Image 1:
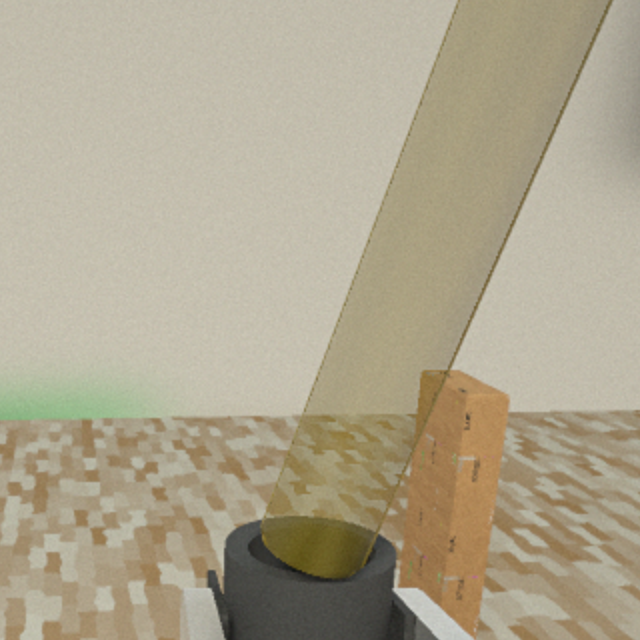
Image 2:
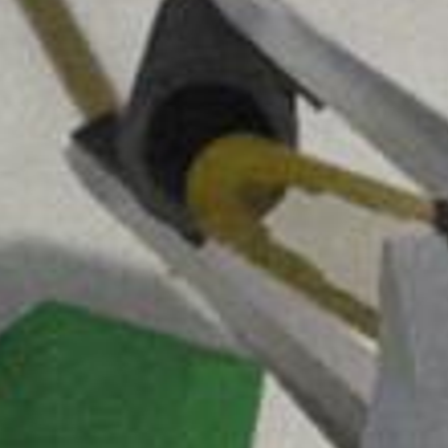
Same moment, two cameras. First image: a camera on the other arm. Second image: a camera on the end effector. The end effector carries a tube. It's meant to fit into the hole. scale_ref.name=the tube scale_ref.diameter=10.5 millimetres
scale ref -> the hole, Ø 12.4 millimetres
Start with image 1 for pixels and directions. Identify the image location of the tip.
(309, 551)
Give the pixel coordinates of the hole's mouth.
(309, 546)
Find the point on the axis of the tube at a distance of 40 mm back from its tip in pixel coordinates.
(487, 114)
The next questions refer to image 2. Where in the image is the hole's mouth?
(208, 148)
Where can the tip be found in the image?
(239, 189)
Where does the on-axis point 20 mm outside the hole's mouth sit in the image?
(201, 206)
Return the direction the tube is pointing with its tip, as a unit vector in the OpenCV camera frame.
[-0.25, -0.08, 0.97]
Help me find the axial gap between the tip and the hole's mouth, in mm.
1 mm
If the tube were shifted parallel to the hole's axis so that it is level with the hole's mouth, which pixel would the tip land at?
(239, 185)
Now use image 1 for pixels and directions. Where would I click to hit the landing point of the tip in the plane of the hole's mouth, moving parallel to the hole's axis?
(308, 565)
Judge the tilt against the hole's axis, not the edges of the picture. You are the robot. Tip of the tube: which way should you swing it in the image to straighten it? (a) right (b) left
a
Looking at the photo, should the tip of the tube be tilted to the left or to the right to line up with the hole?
To the right.
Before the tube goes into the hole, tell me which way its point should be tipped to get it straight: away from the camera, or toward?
Toward
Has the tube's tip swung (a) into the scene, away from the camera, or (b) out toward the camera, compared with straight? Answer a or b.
a
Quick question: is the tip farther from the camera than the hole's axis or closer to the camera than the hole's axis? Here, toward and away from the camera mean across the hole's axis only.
Closer
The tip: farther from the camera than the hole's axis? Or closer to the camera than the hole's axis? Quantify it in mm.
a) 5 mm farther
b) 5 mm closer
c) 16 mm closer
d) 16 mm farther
b
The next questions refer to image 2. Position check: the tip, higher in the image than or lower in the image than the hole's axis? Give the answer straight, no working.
Lower
